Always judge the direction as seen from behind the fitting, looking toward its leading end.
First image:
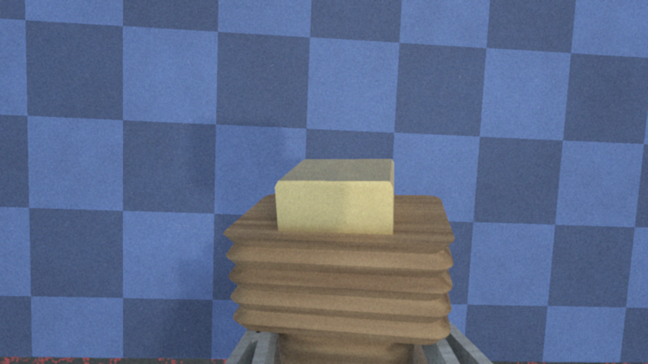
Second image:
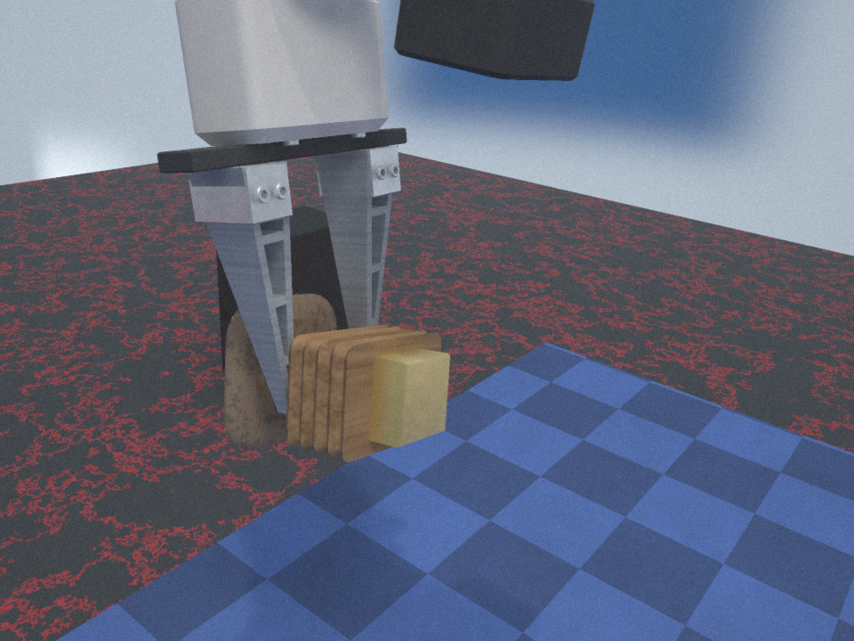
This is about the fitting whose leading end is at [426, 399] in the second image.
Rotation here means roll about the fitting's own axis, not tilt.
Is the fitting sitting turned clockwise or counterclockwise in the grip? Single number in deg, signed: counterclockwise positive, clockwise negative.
12
